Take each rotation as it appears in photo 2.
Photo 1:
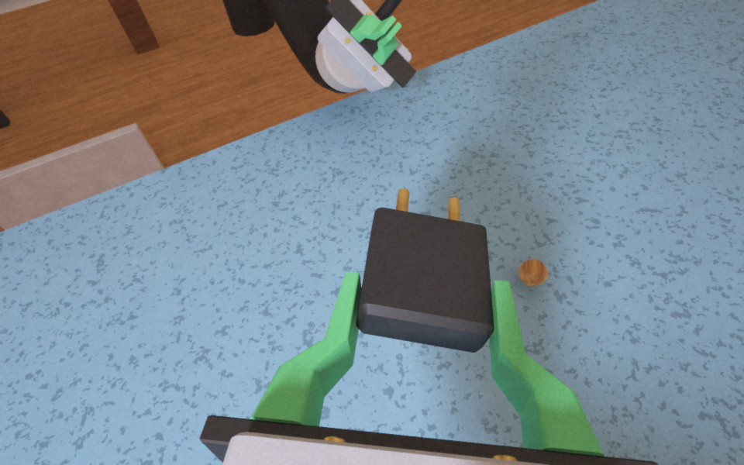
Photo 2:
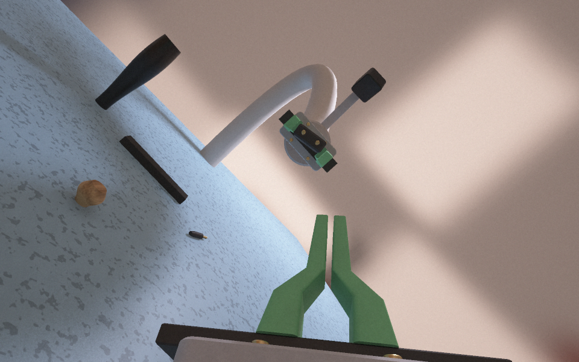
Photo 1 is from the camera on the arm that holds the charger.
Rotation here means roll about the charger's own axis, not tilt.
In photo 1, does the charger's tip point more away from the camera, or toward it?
away
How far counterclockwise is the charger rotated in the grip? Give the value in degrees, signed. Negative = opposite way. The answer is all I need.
11
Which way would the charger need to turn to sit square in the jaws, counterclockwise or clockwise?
clockwise
